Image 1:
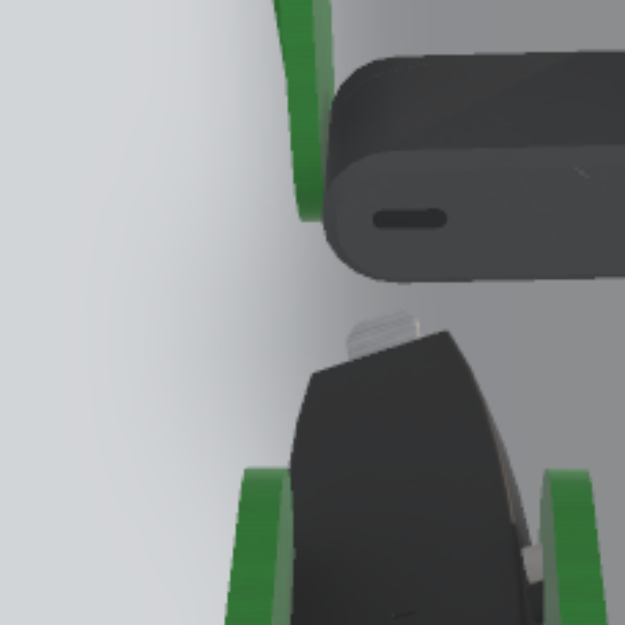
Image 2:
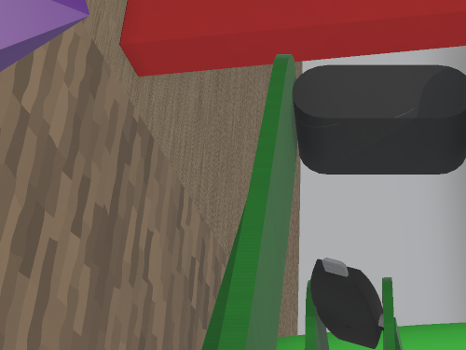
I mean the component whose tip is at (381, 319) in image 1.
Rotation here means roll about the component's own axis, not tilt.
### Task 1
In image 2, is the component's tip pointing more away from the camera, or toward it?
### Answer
toward

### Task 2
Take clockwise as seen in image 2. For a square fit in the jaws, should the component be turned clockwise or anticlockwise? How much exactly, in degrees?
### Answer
19 degrees anticlockwise
